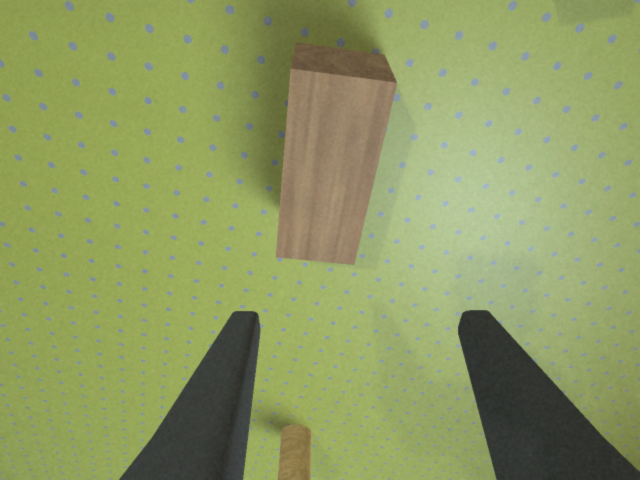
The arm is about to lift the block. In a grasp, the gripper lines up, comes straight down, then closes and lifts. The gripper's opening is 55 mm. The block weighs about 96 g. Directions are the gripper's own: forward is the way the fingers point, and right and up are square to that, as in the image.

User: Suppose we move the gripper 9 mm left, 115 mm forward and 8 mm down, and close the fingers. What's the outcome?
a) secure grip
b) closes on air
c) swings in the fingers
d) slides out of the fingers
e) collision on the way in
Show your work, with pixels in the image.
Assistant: Open fingertips: (270, 156) and (379, 155)
Their height above the table: 14 mm
Way in: clear.
The fingers overlap it by 27 mm from their tips.
Width at the pads: 42 mm
Once gripped, the pads press on it about 5° from head-on.
Weight: about 96 g
Center of mass: (327, 161), 1 mm horizontally from the middle of where it's gripped
The pads can hold that.
Answer: a

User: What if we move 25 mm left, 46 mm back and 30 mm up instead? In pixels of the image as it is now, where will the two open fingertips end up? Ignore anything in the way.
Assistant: (30, 425) and (408, 424)

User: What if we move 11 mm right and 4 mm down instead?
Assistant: (298, 330) and (494, 329)
